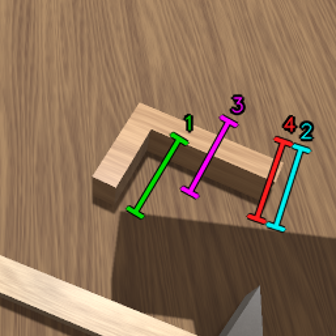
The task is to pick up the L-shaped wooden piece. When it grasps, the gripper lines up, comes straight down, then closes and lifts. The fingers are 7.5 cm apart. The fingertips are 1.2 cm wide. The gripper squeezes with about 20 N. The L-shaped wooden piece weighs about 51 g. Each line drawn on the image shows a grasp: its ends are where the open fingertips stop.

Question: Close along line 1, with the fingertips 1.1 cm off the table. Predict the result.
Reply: A finger hits the L-shaped wooden piece on the way in.
